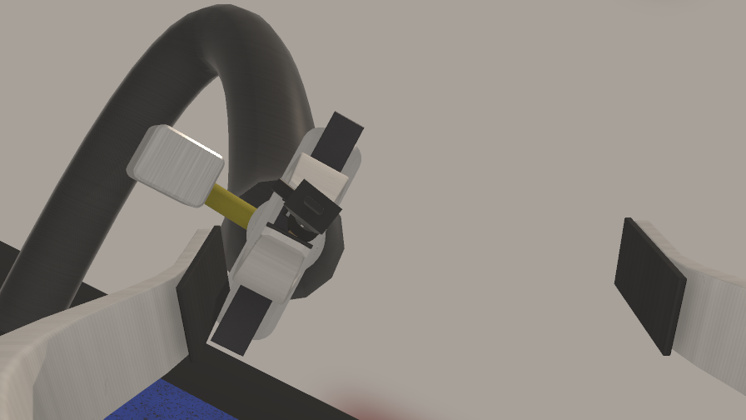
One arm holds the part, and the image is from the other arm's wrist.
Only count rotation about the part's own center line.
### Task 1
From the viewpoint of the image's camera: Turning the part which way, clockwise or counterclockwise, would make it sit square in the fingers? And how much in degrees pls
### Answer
10.9° counterclockwise
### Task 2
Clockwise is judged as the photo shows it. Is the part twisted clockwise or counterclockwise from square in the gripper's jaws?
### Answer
Clockwise
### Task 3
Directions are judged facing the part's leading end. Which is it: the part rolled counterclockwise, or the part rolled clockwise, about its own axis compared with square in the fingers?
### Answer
Clockwise
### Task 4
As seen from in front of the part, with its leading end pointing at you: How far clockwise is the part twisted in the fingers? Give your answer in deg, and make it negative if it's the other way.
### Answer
10.9
